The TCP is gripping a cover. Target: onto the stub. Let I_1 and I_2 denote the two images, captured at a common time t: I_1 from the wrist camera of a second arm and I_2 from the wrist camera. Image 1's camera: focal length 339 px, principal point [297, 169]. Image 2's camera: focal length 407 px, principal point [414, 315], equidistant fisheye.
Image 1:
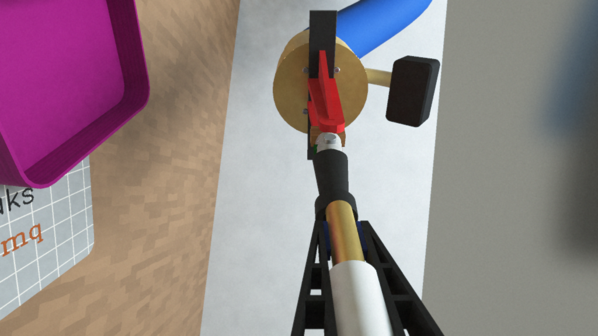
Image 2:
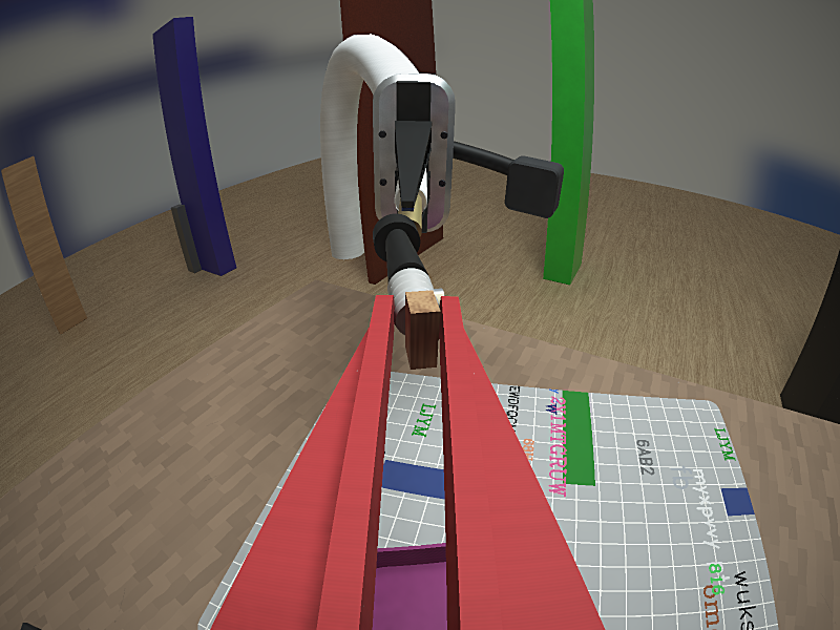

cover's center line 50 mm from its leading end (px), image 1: [329, 149]
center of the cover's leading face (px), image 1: [336, 219]

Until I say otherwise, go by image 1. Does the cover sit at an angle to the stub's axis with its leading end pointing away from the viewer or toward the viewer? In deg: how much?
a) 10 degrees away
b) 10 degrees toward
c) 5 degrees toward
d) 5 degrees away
a

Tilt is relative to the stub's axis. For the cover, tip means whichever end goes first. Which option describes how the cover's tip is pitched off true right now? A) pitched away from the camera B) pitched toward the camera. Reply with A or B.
A

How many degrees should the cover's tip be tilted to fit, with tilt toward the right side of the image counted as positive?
3°
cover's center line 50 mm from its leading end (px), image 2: [413, 303]
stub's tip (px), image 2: [408, 231]

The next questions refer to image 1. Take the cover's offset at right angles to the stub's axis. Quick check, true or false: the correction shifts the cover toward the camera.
True
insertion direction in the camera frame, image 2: [0.02, -0.59, 0.81]
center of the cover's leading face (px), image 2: [394, 233]
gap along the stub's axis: 2.0 mm
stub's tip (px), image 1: [338, 211]
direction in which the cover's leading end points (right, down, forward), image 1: [-0.01, 0.62, -0.79]
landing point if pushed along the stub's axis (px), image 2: [395, 231]
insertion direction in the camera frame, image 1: [0.00, 0.47, -0.88]
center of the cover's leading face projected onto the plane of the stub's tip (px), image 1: [337, 222]
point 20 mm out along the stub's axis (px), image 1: [333, 185]
